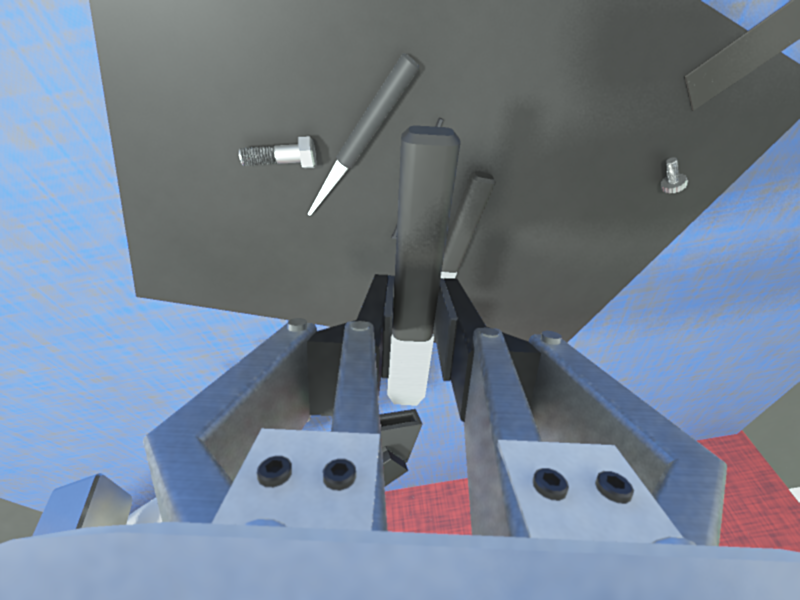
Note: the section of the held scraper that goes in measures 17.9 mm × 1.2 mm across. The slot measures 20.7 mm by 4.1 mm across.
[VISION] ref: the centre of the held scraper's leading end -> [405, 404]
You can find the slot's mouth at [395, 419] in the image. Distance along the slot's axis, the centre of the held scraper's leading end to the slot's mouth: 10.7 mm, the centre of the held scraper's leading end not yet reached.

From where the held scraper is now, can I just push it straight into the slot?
Not yet. Tilt the held scraper's back end 8° right and 8° away from the camera, pivoting on its leading end. Turn it 20° counterclockwise, as seen from its back end. Shift the held scraper 2.1 mm left and 2.2 mm toward the camera. Then push it straight in.
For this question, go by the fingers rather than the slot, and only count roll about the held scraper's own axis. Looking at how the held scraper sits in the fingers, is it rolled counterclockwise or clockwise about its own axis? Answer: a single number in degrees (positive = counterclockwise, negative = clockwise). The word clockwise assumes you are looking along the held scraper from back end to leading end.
0
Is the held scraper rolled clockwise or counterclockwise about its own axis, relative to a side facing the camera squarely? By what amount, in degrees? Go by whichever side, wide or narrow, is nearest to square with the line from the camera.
4° counterclockwise
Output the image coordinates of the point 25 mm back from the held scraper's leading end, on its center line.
[408, 371]
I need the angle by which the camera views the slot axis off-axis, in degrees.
39
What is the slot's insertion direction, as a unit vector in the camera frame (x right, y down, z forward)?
[-0.21, 0.81, 0.55]
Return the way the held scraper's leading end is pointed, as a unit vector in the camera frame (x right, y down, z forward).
[-0.05, 0.77, 0.64]
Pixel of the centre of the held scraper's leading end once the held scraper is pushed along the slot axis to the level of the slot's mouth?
[400, 418]
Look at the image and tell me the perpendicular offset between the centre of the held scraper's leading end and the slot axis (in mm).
3.0
